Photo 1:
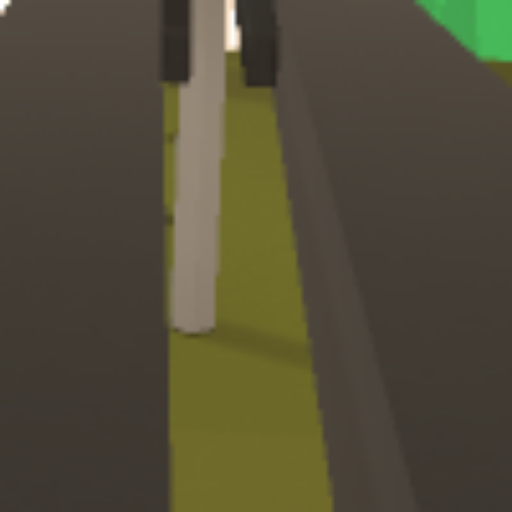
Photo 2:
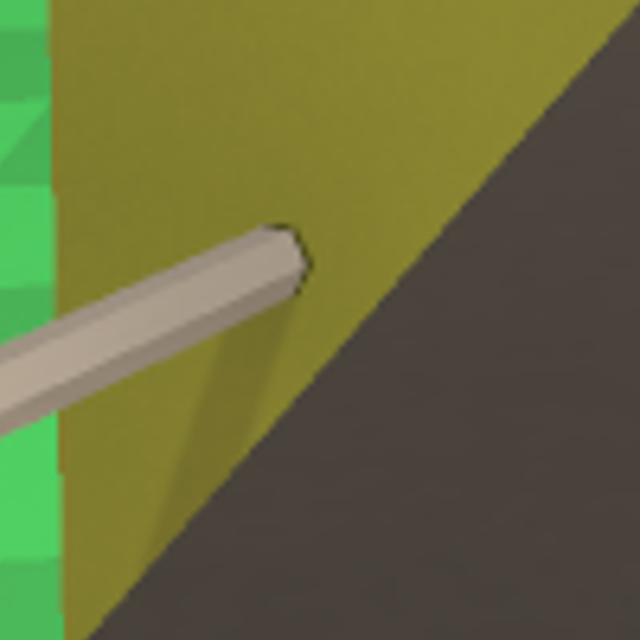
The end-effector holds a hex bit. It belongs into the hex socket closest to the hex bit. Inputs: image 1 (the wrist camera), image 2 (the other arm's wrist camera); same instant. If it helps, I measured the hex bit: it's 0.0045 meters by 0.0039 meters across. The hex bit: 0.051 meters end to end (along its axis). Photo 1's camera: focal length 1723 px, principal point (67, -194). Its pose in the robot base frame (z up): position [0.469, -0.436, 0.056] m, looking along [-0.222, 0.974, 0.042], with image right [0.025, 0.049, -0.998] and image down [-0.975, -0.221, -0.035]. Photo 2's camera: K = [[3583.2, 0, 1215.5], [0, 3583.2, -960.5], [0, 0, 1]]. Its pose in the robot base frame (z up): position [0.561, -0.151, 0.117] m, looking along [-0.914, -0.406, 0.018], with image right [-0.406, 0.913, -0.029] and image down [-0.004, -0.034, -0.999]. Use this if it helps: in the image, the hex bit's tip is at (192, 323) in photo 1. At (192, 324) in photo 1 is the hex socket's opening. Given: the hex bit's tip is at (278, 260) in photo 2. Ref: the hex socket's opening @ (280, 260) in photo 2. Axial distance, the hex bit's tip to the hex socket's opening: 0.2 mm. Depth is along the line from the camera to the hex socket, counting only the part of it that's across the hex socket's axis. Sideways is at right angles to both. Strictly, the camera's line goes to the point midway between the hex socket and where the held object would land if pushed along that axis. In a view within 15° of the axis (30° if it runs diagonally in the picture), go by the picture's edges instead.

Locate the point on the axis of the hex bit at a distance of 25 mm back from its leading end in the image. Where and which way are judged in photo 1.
(202, 67)
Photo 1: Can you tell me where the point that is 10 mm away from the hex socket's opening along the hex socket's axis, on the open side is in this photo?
(196, 224)
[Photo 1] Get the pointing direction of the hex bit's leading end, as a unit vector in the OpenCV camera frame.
[-0.02, 0.97, 0.22]
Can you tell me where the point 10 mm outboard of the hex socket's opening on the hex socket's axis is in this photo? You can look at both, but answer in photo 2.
(168, 313)
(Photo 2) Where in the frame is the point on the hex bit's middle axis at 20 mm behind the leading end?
(42, 371)
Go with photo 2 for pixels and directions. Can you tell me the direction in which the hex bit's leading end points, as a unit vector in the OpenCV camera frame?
[0.41, 0.01, 0.91]
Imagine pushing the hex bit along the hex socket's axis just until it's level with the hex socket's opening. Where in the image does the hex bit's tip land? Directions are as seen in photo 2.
(280, 259)
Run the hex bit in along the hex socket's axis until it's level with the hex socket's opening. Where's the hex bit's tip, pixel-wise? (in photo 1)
(192, 324)
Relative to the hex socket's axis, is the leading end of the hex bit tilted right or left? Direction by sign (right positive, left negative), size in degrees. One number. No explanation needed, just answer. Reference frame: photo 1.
0
